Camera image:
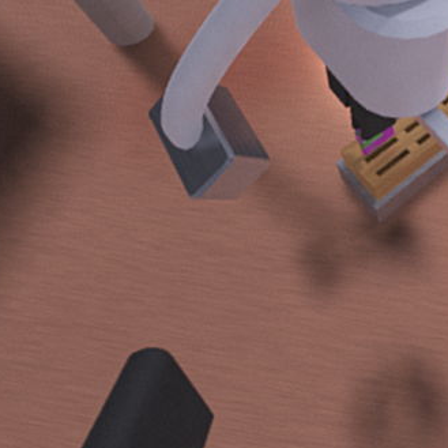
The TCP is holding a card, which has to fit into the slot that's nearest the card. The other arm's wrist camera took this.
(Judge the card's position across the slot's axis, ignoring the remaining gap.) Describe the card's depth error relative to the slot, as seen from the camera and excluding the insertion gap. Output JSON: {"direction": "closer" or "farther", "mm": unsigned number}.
{"direction": "farther", "mm": 1.5}
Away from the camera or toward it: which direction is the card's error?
Away from the camera.
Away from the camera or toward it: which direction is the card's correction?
Toward the camera.
